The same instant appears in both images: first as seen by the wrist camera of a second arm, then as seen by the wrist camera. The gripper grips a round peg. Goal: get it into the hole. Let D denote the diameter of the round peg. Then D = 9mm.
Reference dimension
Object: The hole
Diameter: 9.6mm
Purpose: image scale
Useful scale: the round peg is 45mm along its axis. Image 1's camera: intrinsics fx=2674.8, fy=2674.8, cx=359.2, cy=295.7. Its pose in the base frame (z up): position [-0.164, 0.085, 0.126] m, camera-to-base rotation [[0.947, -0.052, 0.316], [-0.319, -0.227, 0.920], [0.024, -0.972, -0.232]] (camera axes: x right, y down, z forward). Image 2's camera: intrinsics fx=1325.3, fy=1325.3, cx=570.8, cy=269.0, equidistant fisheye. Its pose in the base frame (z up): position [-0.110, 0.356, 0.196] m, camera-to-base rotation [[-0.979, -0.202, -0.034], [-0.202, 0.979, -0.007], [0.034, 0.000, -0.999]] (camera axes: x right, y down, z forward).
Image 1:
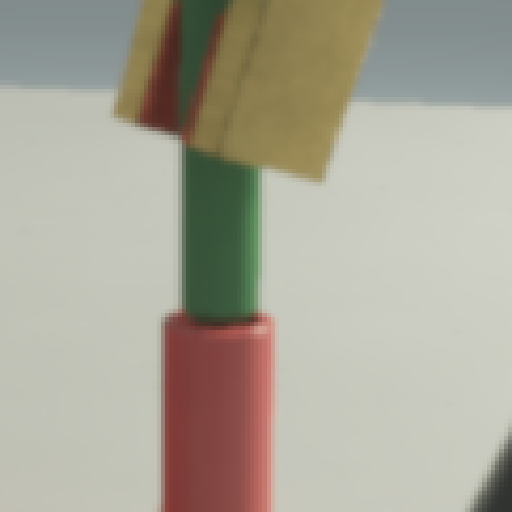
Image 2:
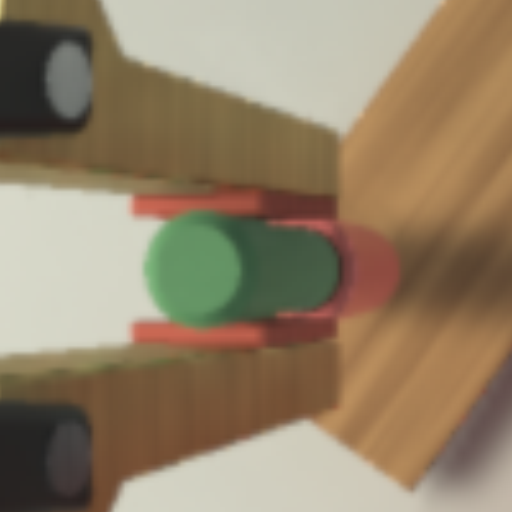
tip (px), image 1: [219, 317]
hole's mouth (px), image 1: [218, 318]
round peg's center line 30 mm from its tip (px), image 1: [223, 46]
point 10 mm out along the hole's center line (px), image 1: [219, 229]
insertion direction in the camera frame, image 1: [-0.02, 0.97, 0.23]
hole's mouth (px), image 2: [300, 270]
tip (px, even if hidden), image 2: [299, 269]
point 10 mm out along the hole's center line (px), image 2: [283, 270]
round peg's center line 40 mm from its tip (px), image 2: [212, 269]
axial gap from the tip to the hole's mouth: 0.2 mm
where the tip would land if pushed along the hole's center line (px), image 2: [299, 269]
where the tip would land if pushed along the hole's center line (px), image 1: [219, 318]
